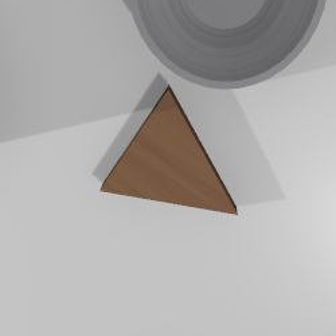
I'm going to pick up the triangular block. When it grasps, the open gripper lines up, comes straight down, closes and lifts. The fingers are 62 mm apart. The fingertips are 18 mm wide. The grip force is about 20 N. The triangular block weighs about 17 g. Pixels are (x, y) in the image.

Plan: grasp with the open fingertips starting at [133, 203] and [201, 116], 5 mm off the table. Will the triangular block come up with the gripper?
Yes
